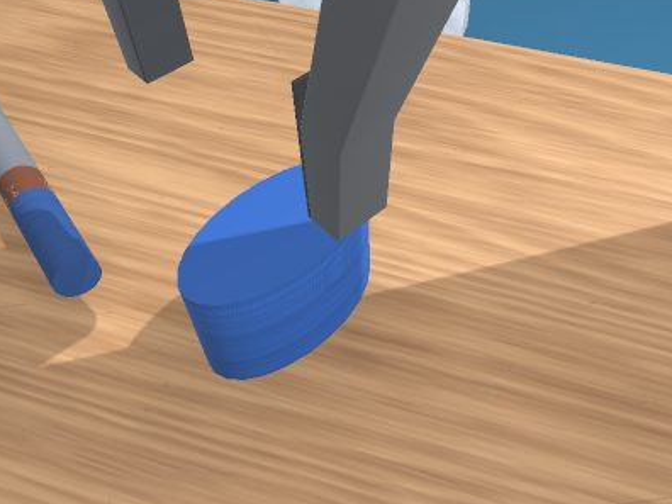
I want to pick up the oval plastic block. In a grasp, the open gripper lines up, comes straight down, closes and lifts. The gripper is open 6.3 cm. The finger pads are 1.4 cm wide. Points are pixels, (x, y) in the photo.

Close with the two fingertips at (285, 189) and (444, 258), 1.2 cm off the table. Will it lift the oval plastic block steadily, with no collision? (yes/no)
no
